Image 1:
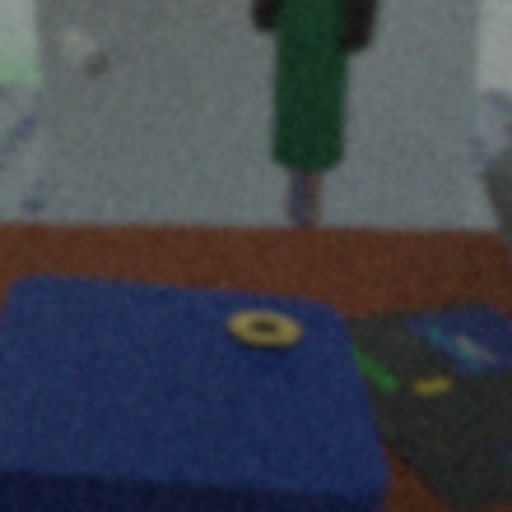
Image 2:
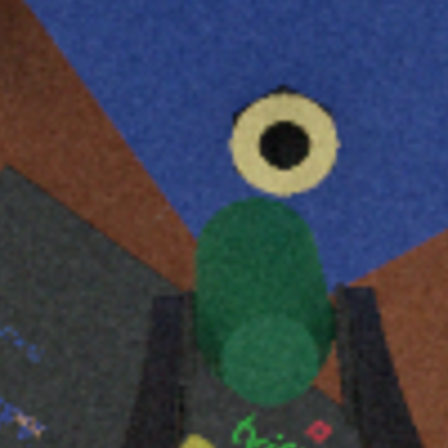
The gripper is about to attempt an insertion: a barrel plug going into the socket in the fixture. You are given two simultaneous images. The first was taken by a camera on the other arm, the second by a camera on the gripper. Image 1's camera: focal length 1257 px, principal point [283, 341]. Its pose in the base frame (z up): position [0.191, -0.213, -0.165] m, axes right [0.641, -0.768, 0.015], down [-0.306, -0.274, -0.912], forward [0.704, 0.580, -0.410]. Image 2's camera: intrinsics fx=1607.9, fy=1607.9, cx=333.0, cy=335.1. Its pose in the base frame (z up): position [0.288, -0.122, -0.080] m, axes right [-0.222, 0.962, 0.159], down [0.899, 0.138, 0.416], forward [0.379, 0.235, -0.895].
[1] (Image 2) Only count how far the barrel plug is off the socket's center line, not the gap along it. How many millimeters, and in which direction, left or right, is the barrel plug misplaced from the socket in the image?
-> 3.9 mm, left
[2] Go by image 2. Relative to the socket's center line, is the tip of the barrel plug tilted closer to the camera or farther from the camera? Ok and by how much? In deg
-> 9° farther
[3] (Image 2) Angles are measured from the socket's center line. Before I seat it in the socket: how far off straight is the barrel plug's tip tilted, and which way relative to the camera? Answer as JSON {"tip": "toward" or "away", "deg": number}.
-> {"tip": "away", "deg": 9}
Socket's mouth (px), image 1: [264, 327]
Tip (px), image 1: [303, 221]
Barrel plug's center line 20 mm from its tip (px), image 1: [309, 102]
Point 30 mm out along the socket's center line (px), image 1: [288, 155]
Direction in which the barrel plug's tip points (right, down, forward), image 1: [-0.04, 0.86, 0.52]
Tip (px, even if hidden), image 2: [252, 225]
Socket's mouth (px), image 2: [284, 145]
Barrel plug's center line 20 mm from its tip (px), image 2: [260, 286]
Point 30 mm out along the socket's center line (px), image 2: [294, 263]
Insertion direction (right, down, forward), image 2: [-0.06, -0.48, 0.88]
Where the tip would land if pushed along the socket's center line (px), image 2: [249, 150]
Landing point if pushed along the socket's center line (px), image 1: [286, 333]
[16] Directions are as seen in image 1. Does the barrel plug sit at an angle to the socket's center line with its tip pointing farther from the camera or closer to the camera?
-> Farther
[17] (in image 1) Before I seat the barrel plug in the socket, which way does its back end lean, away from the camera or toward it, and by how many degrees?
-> Toward the camera, by 8 degrees.
